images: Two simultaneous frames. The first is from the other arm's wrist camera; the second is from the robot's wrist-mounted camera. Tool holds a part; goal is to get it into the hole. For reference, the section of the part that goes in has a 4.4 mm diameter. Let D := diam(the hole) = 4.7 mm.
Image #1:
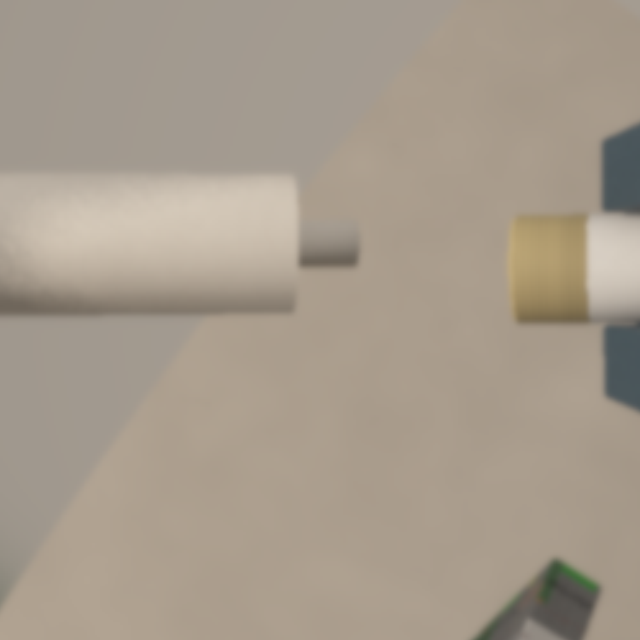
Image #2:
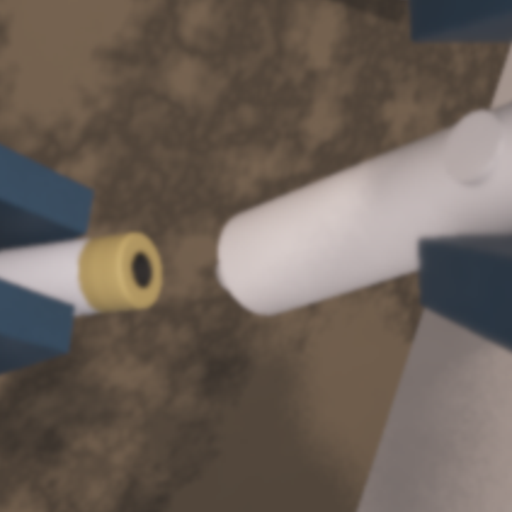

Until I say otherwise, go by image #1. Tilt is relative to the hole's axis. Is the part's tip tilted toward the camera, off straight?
No.
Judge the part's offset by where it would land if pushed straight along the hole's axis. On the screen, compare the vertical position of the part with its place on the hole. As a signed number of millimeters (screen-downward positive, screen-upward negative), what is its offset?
-2.6 mm
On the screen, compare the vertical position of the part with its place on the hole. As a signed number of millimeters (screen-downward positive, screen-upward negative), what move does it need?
+2.6 mm
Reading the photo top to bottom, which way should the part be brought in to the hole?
Toward the bottom
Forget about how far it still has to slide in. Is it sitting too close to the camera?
Yes
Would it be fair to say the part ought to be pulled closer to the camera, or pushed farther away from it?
pushed
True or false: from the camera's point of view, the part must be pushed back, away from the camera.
True
